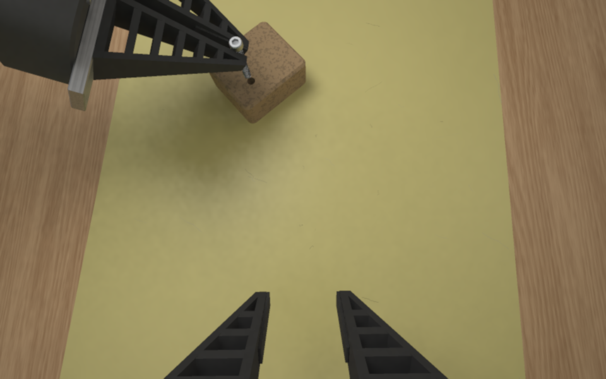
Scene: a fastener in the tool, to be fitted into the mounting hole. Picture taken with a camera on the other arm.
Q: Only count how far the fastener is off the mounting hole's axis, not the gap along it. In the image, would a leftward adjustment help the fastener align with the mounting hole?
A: No
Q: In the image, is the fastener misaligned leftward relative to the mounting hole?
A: Yes
